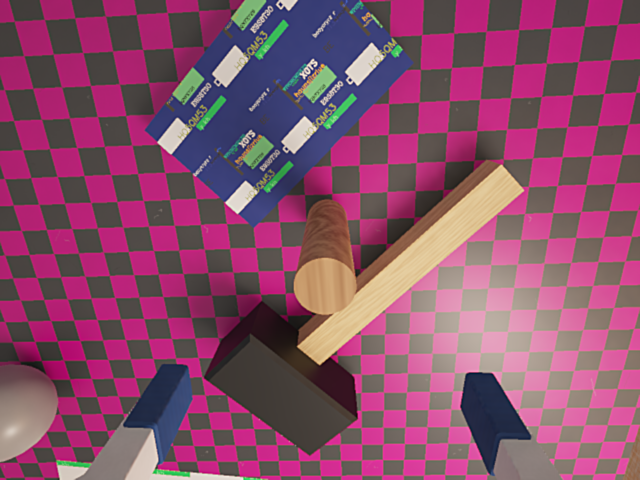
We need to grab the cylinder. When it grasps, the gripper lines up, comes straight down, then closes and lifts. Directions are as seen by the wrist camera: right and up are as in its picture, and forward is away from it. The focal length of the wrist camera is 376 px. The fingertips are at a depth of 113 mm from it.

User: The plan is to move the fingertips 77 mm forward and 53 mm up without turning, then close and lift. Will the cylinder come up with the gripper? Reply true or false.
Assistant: false
